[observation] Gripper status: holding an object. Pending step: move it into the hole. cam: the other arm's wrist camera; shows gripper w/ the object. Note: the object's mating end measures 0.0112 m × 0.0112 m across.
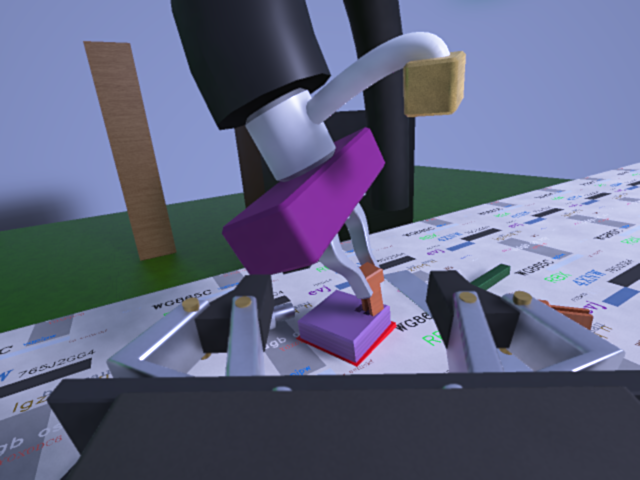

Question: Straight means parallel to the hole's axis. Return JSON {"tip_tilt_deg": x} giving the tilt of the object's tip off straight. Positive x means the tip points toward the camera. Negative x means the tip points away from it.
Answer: {"tip_tilt_deg": -6}
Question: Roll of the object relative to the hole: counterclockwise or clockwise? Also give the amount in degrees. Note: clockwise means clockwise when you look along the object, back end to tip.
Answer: Unclear from this view: somewhere between 21° clockwise and 7° counterclockwise. I'd look again from closer, or from another side.
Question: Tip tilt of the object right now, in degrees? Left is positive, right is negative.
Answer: -4°
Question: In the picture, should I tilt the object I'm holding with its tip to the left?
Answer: Yes
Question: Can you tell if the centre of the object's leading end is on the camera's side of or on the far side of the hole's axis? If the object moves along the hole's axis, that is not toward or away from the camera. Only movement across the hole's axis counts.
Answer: Camera's side
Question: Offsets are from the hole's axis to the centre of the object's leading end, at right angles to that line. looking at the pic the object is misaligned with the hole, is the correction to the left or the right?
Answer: to the left
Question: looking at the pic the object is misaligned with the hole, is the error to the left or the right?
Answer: to the right
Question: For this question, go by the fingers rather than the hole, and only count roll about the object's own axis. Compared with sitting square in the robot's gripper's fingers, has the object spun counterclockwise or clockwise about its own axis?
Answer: Clockwise
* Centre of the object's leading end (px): (373,309)
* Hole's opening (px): (365,308)
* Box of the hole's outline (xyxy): [354, 302, 376, 314]
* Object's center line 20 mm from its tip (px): (369,288)
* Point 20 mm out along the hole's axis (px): (363,286)
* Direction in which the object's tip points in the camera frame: [0.20, 0.86, 0.47]
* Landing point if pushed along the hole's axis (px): (373,310)
